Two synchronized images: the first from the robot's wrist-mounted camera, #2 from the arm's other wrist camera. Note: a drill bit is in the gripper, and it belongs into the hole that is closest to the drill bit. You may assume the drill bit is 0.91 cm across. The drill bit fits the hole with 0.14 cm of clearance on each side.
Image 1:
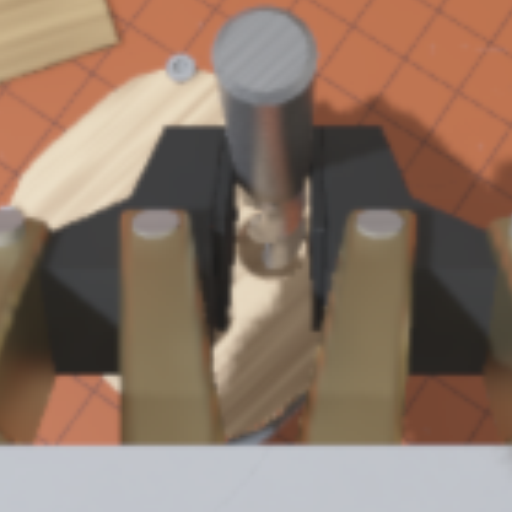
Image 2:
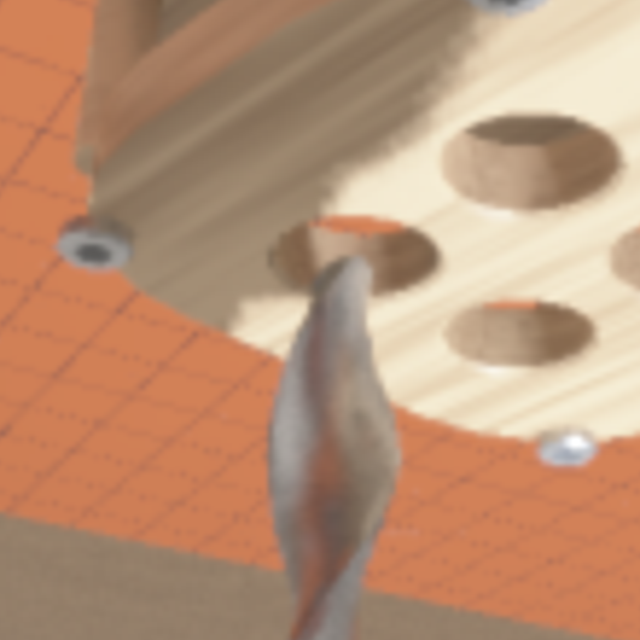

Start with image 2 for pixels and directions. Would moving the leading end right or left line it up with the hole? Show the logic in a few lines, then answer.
Leading end at (340, 286), hole at (356, 262)
Gap along the axis ≈ 2.3 mm
Pushed straight in, it lands at (341, 259)
Its miss has a component of 15.0 px left
Scale that way ≈ 13.86 px/mm
Offset = 15.0 / 13.86 = 1.1 mm
Answer: Right
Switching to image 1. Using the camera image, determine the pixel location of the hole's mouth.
(272, 244)
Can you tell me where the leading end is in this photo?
(277, 244)
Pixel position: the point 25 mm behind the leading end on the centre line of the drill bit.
(275, 211)
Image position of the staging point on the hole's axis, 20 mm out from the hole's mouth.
(269, 219)
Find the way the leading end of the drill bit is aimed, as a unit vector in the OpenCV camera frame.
[0.00, 0.22, 0.97]
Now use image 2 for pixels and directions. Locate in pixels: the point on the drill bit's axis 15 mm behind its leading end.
(332, 483)
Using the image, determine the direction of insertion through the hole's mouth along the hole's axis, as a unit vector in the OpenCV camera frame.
[0.00, -0.85, 0.53]
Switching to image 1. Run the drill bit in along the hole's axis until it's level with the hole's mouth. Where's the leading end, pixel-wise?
(278, 246)
